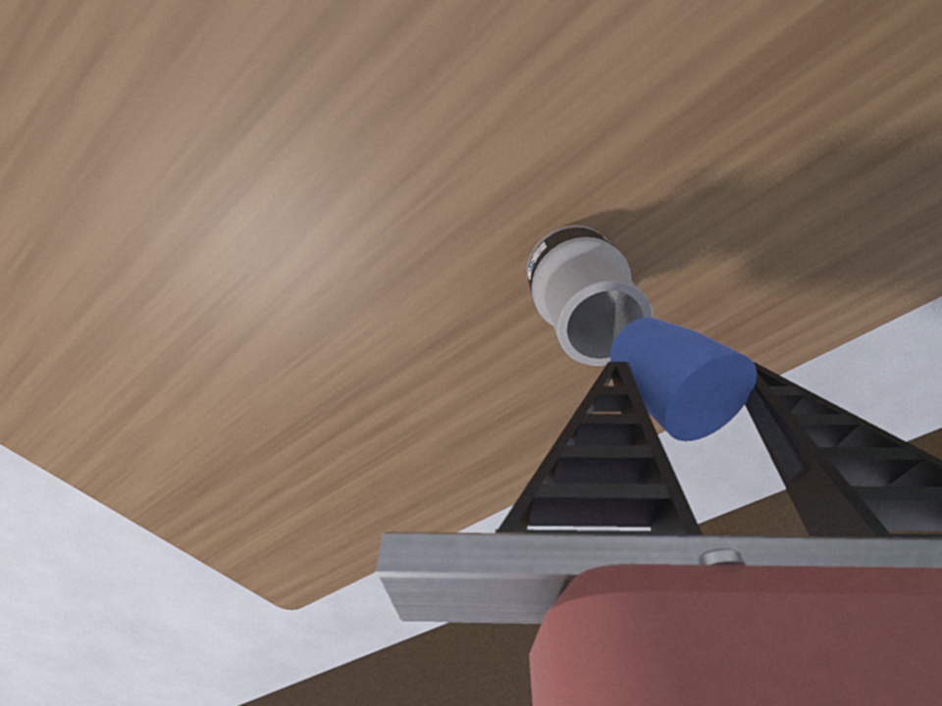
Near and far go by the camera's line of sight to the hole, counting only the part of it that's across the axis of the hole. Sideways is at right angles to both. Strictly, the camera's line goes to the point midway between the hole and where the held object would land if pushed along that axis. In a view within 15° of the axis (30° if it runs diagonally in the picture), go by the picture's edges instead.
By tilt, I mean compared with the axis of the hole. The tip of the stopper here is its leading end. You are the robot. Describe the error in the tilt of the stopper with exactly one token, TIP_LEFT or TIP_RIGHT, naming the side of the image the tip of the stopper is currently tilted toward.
TIP_LEFT
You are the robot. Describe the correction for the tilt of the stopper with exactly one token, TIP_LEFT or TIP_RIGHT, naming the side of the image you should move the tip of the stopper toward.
TIP_RIGHT
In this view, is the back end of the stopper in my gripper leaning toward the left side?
No
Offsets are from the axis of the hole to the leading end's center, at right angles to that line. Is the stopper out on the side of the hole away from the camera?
Yes
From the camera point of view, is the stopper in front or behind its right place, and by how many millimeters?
Behind, 3.7 mm
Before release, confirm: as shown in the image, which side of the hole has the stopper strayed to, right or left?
Right
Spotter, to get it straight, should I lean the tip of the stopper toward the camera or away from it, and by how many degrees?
Away from the camera, 12°
